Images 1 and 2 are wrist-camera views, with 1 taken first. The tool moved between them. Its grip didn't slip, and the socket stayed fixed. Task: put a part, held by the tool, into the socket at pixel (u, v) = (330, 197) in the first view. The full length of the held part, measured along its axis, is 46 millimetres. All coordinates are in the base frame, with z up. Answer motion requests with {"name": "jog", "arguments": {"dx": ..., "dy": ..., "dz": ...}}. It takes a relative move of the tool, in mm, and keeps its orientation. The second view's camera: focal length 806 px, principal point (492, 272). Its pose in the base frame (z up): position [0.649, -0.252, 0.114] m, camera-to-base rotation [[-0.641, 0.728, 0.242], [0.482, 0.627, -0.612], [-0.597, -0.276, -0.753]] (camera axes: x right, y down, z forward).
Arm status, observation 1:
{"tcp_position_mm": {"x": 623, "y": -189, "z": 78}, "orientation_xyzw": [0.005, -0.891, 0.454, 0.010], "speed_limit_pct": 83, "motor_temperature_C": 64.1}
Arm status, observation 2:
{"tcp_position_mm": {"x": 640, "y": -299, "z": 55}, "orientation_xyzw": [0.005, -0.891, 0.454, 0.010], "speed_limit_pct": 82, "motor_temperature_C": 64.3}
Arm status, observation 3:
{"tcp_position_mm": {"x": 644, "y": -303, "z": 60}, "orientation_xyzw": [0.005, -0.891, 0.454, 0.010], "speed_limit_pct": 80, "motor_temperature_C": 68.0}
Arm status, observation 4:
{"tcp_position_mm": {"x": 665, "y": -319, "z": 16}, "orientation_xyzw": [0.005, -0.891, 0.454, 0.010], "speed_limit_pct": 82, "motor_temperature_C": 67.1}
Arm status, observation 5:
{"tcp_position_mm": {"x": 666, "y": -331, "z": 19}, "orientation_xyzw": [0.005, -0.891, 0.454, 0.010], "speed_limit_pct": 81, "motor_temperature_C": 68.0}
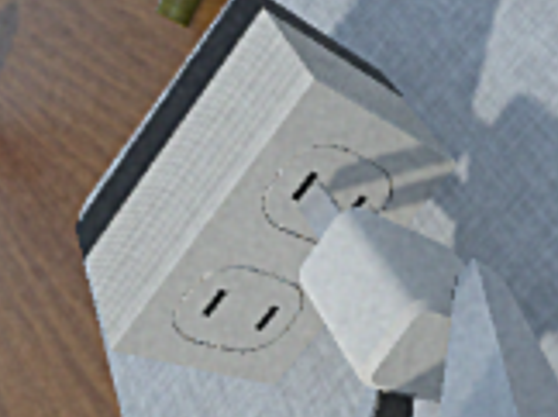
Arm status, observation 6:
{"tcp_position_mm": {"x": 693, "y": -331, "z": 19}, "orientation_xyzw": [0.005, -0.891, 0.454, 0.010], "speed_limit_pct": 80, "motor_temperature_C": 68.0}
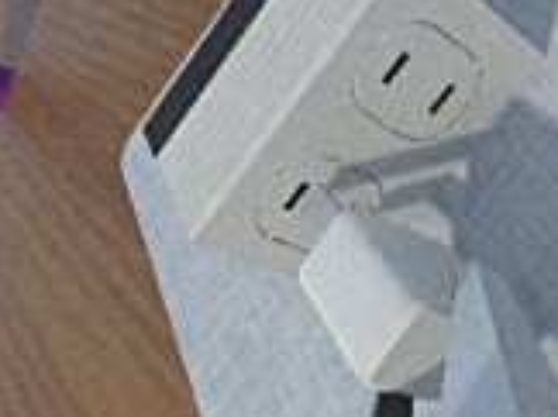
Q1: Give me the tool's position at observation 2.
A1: {"x": 640, "y": -299, "z": 55}
